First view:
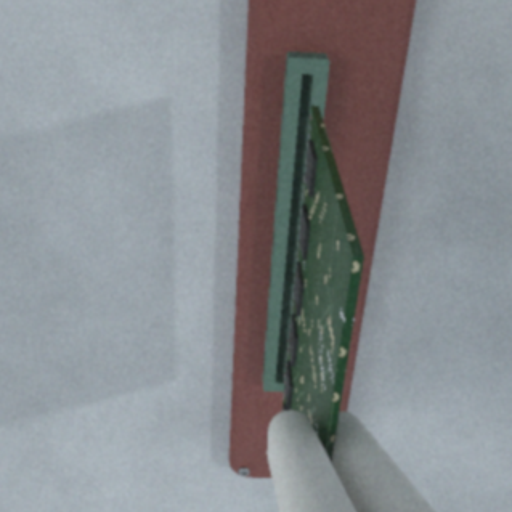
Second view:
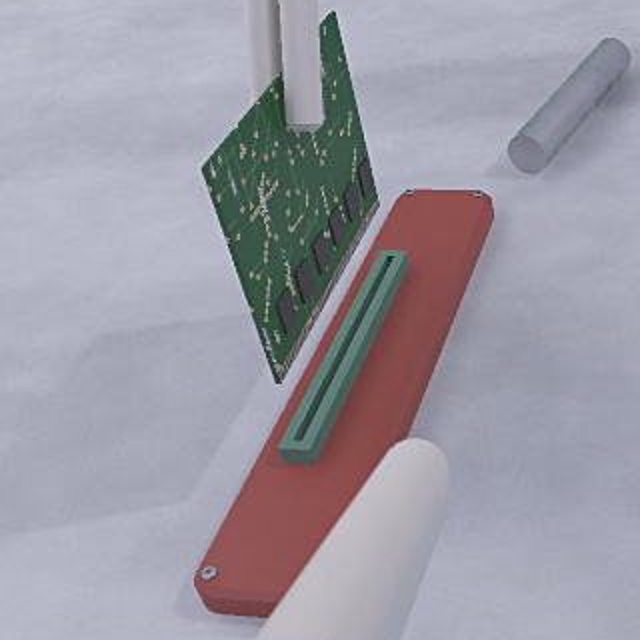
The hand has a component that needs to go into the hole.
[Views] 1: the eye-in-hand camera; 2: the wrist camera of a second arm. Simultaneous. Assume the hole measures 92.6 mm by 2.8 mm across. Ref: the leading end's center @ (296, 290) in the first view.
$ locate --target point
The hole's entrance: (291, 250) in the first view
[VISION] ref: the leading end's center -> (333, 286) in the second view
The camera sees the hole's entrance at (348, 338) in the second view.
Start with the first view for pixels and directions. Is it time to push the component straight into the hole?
Yes. It's lined up and straight, so guide it straight in.
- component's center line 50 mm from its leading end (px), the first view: (313, 424)
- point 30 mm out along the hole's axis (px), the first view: (298, 308)
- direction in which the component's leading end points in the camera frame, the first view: [-0.02, -0.59, 0.81]
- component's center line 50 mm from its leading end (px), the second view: (292, 139)
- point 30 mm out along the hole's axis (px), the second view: (327, 261)
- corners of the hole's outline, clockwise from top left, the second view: (385, 257), (393, 258), (303, 437), (294, 437)
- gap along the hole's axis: 21 mm
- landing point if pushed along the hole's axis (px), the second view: (348, 339)
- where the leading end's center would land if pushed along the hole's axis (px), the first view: (291, 251)
